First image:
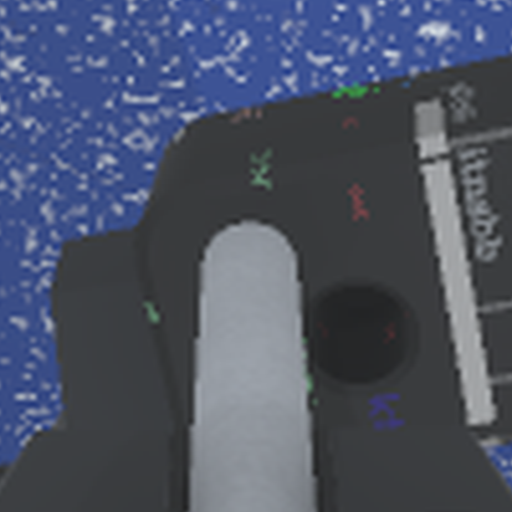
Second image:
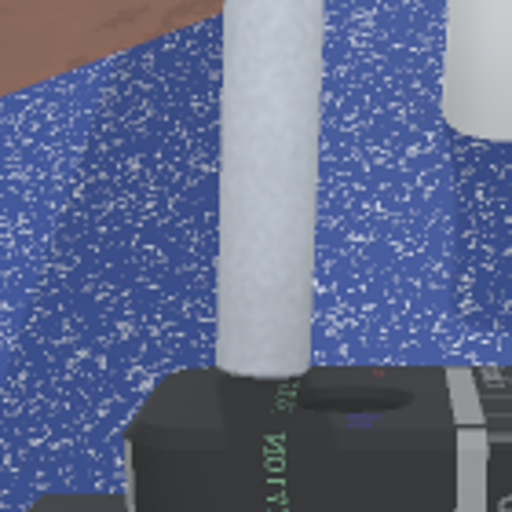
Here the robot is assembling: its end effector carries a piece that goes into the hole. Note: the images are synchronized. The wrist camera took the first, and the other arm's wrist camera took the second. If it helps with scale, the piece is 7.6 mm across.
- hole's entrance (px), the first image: [358, 338]
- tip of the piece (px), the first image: [249, 267]
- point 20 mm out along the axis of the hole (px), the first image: [356, 427]
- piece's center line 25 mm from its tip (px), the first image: [250, 368]
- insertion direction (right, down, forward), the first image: [0.06, -0.41, 0.91]
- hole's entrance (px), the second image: [351, 398]
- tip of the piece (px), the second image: [262, 370]
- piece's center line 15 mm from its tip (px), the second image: [268, 179]
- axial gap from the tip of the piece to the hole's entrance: 0.8 mm
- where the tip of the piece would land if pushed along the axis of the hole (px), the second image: [263, 379]
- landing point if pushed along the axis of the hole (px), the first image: [250, 265]

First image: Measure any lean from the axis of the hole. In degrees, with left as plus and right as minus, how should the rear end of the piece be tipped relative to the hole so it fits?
+3°

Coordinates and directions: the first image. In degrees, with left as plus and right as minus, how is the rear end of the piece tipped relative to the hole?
-3°

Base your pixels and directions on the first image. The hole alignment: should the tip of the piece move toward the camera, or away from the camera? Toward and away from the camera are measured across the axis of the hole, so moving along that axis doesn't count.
away

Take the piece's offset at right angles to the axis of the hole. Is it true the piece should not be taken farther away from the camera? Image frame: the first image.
No

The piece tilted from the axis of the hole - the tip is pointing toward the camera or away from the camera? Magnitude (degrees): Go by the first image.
1 deg away

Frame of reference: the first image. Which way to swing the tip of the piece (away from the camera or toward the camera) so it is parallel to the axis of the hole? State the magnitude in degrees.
1 deg toward
